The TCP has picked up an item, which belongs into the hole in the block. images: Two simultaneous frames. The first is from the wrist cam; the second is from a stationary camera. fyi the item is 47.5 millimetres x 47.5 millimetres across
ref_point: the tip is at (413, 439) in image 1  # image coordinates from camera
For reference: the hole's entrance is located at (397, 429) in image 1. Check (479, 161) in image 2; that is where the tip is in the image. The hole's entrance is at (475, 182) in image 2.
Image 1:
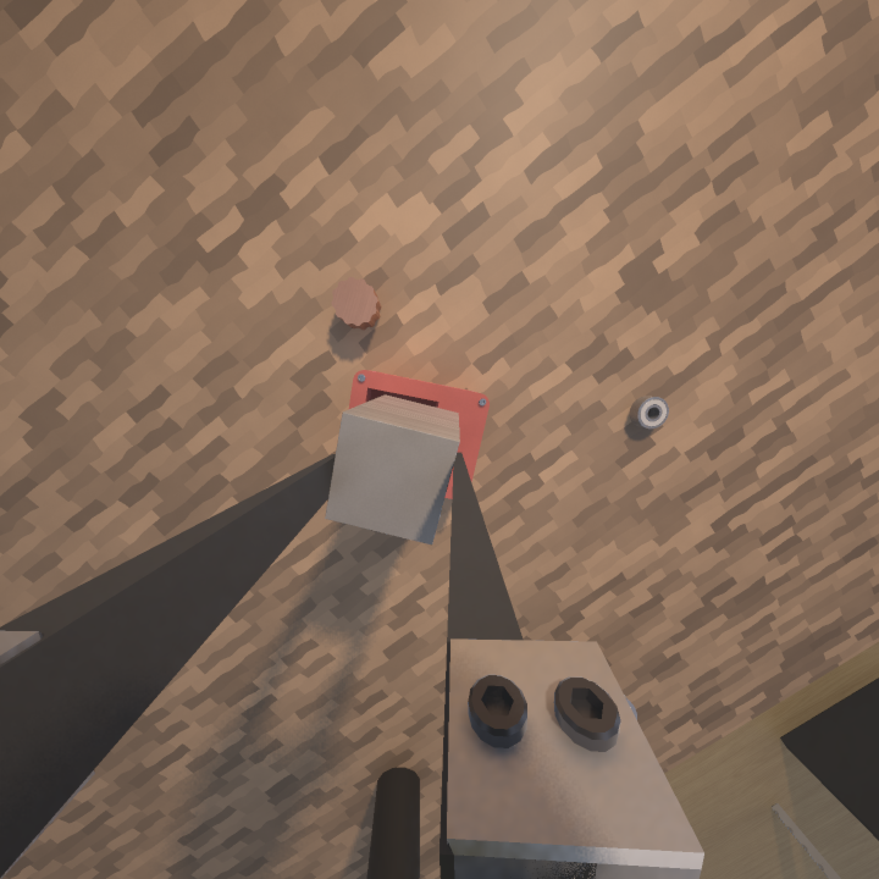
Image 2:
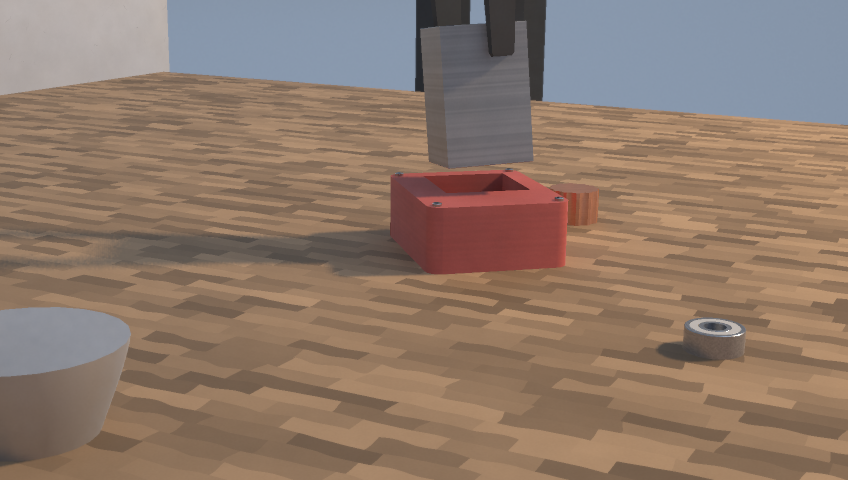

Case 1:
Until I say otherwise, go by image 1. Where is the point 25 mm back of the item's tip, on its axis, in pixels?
(407, 449)

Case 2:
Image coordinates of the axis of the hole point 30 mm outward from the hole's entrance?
(393, 438)

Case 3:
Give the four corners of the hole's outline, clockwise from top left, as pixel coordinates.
(367, 387), (438, 401), (425, 469), (356, 457)

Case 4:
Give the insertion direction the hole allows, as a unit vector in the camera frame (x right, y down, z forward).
[-0.06, -0.20, 0.98]

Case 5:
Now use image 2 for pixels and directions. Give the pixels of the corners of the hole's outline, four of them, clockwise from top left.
(423, 176), (502, 173), (530, 189), (446, 193)

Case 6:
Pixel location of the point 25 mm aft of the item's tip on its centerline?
(477, 116)

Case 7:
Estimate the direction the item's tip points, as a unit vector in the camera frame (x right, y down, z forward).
[0.07, 0.99, 0.16]

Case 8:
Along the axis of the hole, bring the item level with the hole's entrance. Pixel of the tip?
(479, 187)

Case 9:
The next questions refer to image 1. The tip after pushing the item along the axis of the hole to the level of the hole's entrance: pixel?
(414, 435)

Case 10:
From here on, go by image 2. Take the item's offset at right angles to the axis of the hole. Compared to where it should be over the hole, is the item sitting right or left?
right

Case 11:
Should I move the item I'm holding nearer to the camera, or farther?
I should move it farther.

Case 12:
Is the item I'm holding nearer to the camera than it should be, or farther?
It's nearer than it should be.

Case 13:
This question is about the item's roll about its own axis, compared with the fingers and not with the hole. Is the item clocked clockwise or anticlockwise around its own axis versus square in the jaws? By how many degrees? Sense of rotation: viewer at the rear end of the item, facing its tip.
16° clockwise

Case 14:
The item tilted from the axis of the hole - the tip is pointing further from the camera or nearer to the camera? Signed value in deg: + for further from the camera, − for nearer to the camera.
-5

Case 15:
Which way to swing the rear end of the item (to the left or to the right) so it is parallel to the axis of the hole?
Right

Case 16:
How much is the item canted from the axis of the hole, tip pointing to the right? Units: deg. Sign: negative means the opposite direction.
5
